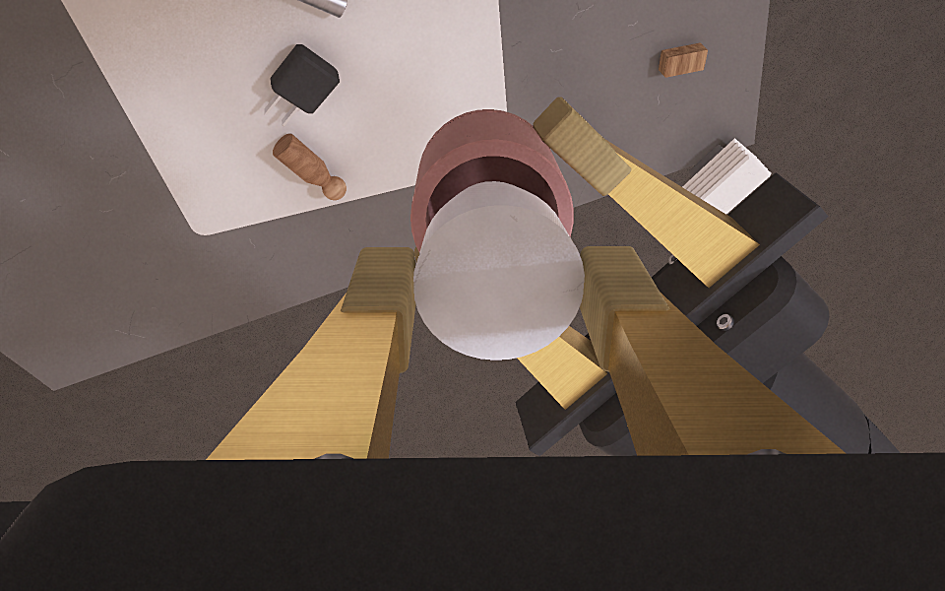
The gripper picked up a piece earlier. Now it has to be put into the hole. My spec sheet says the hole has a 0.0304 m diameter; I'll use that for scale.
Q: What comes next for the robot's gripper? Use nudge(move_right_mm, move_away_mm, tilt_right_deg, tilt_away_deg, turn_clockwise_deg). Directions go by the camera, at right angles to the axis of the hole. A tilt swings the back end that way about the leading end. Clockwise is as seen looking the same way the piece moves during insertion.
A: nudge(0.3, 0.0, 0, 0, 0)
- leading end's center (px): (492, 230)
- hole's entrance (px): (492, 221)
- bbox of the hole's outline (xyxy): [426, 156, 557, 281]
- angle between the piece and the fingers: 0.0°
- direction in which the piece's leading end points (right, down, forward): [-0.02, -0.45, 0.89]
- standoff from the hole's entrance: 5.7 mm
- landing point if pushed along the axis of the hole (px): (490, 221)
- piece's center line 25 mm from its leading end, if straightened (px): (497, 278)
